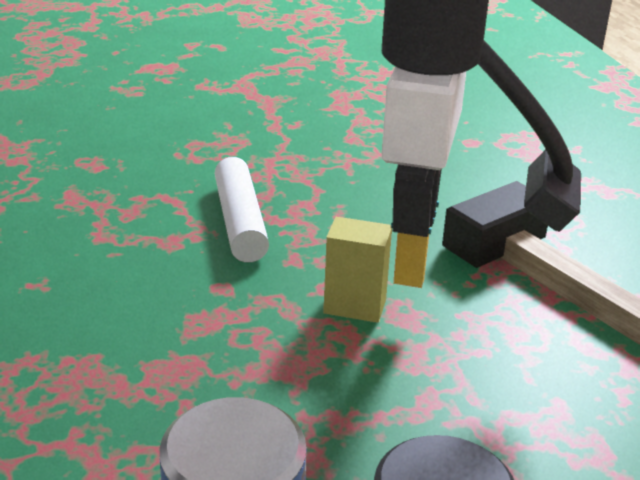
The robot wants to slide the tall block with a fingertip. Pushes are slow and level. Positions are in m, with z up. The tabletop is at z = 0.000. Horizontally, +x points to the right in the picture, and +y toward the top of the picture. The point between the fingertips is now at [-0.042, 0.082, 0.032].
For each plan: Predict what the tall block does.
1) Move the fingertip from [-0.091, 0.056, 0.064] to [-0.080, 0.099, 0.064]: It starts to tip over.
